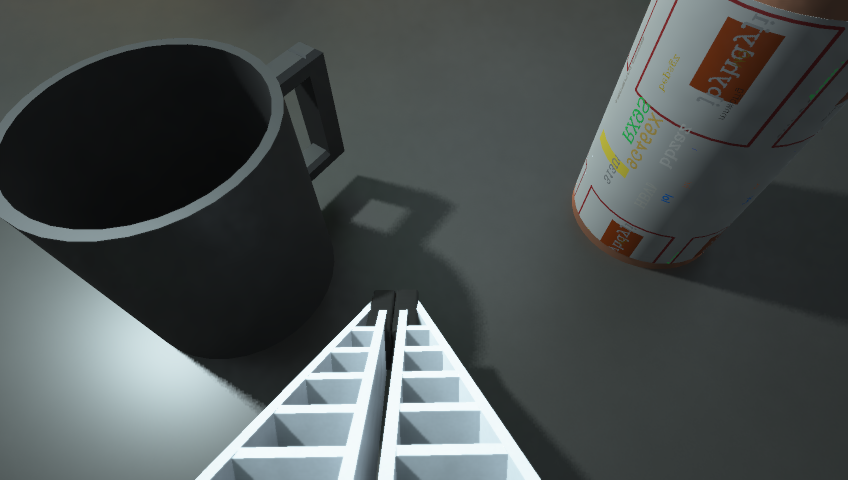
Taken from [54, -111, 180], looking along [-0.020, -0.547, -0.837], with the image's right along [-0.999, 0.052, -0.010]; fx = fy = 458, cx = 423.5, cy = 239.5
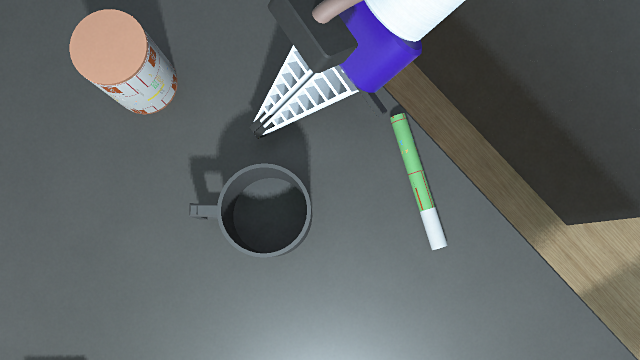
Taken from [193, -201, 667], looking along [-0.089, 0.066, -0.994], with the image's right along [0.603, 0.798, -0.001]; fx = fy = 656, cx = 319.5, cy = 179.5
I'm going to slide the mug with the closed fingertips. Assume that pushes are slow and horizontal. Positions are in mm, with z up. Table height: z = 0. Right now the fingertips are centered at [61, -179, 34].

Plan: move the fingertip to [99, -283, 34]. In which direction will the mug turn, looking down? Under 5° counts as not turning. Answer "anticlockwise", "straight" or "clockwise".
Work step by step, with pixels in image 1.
The push goes from [396, 307] to [311, 107].
In image 1, it goes mostly up.
The center of mass is at [221, 212].
The push's line passes right of the center of mass.
Pushing up, right of the center of mass, turns it counterclockwise.
Answer: anticlockwise

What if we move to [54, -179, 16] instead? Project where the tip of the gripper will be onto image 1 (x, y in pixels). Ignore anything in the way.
[419, 326]

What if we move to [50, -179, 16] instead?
[429, 326]

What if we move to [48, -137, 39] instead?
[443, 429]
